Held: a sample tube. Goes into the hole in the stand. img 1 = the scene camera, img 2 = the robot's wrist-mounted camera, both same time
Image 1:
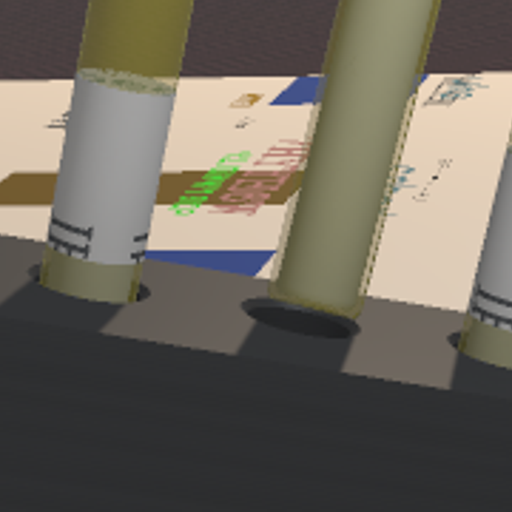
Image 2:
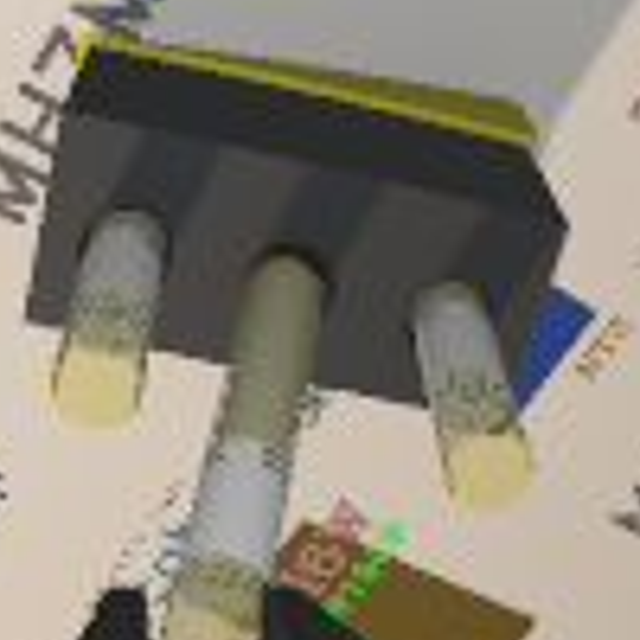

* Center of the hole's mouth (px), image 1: [300, 317]
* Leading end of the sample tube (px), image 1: [312, 308]
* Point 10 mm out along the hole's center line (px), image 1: [317, 238]
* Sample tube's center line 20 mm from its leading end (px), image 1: [353, 147]
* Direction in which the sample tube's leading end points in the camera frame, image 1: [-0.24, 0.97, 0.08]
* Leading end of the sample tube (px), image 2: [286, 284]
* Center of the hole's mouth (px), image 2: [290, 287]
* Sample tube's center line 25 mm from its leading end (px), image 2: [264, 391]
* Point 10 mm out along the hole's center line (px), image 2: [292, 314]
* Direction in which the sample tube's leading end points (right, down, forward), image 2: [0.24, -0.66, 0.71]
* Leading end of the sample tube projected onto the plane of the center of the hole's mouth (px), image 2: [286, 279]
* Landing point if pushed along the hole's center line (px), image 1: [309, 321]
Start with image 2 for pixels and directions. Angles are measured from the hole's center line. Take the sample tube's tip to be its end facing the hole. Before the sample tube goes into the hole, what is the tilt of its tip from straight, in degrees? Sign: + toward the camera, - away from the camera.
+13°
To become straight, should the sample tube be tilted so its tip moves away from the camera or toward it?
It should be tilted so its tip moves away from the camera.
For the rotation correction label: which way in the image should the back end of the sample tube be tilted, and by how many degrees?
Right, 9°
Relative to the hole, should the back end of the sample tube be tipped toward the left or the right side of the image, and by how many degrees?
Toward the right side, 9 degrees
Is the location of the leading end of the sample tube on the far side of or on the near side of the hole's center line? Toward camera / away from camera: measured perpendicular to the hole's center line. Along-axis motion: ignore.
Near side
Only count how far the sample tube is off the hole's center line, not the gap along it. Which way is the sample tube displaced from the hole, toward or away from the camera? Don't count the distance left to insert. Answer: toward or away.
toward
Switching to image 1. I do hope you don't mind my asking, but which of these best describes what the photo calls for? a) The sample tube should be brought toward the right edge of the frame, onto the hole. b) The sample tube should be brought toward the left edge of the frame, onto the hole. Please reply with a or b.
b
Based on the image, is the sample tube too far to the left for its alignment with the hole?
No
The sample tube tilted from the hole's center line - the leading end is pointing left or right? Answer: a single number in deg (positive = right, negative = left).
-2
